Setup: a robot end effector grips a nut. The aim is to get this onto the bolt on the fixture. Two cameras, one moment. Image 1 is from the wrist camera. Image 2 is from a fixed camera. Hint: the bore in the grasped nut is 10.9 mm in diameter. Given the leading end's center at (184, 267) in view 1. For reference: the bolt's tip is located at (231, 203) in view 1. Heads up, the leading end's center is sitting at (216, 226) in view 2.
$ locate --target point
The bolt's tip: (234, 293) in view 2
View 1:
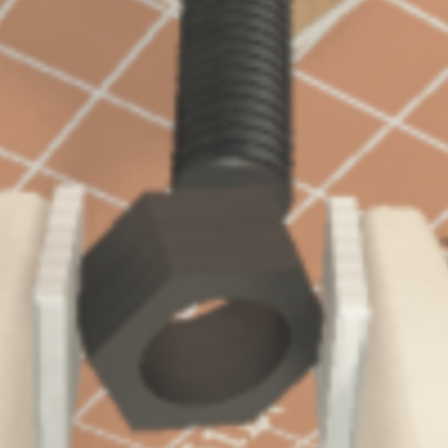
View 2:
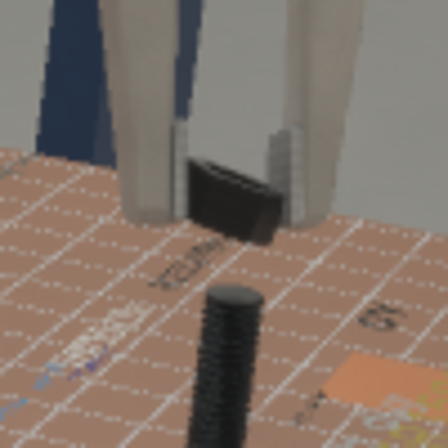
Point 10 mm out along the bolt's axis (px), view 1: (228, 305)
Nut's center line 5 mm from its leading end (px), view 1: (202, 317)
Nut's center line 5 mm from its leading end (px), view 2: (228, 197)
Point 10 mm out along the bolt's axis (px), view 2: (242, 233)
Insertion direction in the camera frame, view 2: [-0.13, 0.99, 0.07]
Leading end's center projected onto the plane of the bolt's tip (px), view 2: (209, 284)
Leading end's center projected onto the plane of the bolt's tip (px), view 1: (189, 168)

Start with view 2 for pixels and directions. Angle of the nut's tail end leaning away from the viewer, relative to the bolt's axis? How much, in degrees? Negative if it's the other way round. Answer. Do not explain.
10

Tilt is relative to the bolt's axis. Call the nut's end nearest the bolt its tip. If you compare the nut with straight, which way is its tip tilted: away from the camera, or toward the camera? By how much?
Toward the camera, 10 degrees

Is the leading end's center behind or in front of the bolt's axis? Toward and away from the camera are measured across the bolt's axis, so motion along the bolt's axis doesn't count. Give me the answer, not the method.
Behind

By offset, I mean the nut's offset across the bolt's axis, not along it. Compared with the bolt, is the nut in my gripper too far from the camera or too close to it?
It's too far from the camera.

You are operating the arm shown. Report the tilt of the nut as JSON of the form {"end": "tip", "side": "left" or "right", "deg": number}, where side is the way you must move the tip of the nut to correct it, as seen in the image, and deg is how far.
{"end": "tip", "side": "right", "deg": 15}

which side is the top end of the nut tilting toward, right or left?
right
